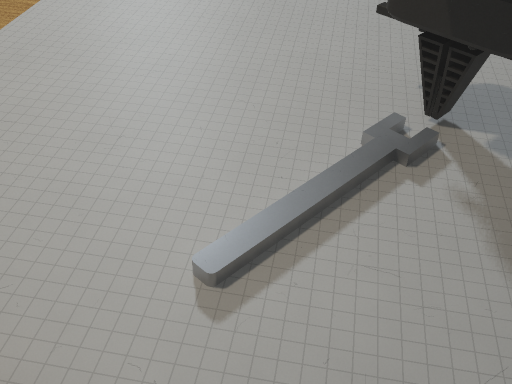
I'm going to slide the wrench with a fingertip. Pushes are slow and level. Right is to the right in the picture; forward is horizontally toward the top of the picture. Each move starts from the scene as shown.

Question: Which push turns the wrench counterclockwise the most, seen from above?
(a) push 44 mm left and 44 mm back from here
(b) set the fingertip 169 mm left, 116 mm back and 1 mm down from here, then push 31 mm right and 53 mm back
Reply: (b)
